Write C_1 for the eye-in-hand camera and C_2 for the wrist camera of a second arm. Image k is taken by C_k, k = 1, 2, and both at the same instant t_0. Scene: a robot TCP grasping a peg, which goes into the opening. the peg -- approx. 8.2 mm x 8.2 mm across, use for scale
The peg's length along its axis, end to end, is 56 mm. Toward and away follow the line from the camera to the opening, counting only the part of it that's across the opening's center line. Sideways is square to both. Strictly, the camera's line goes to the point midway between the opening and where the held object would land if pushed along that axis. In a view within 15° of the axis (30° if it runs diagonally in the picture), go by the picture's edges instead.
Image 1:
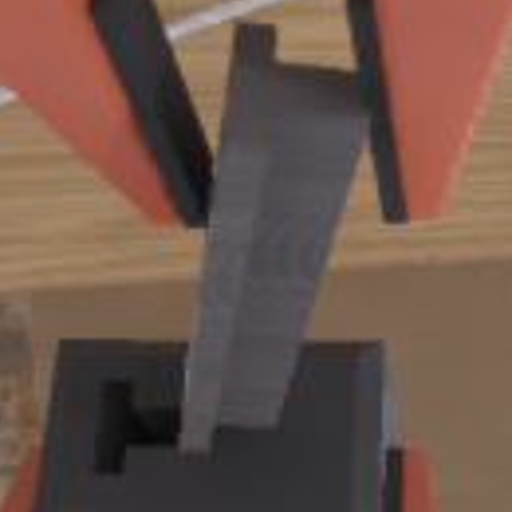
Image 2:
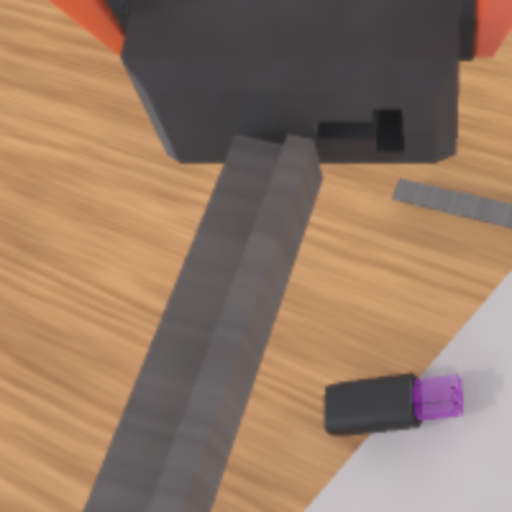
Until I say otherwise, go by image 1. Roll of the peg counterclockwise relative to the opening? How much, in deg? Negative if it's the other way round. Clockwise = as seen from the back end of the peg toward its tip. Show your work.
Across its tip, its midline runs from (182, 405) to (275, 410)
Matched to the opening, that would run from (183, 404) to (275, 411)
So it's rolled about 1° counterclockwise
So: 1

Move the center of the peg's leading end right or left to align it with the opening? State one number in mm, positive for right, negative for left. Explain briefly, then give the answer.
Tip at (229, 408), opening at (144, 426)
Gap along the axis ≈ 1.6 mm
Pushed straight in, it lands at (232, 413)
Its miss has a component of 82.0 px right
Scale that way ≈ 11.5 px/mm
Offset = 82.0 / 11.5 = 7.1 mm
So: -7.1

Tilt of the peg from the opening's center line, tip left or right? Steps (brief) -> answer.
Tip at (229, 408)
50 mm back along its center line: (290, 139)
If it were straight, that would be at (91, 142)
The difference has a component of 170.2 px right
At about 16.68 px/mm, that's 170.2 / 16.68 = 10.2 mm
Its back end leans asin(10.2 / 50) = 12° that way, so its tip points left
So: Left

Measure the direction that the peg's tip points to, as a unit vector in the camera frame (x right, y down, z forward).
[-0.22, 0.49, 0.84]

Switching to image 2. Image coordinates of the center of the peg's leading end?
(278, 151)

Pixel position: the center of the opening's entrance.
(359, 130)

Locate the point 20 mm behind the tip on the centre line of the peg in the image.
(201, 355)

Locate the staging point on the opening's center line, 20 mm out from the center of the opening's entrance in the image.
(347, 338)

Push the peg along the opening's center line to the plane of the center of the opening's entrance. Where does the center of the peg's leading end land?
(279, 136)
